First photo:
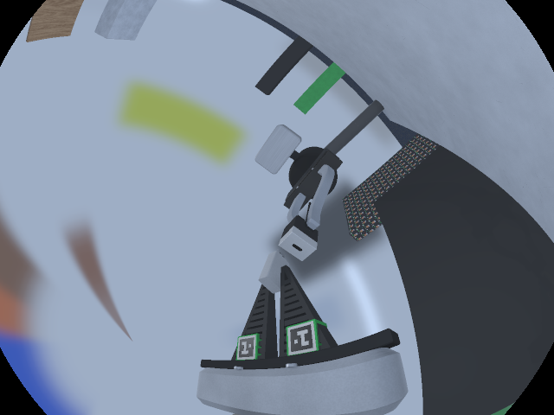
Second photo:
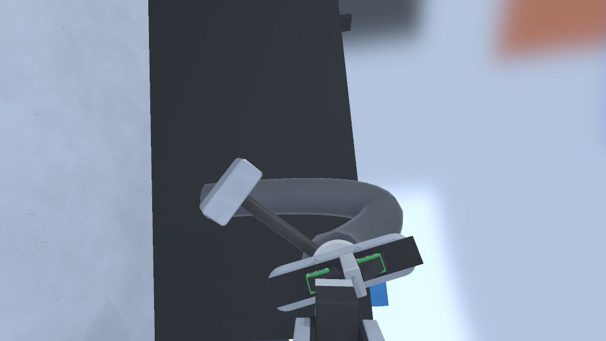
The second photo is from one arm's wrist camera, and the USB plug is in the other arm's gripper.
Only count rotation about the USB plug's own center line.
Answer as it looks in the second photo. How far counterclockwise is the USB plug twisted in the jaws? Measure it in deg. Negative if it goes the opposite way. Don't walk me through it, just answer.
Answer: 1
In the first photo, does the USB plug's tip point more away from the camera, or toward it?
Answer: away
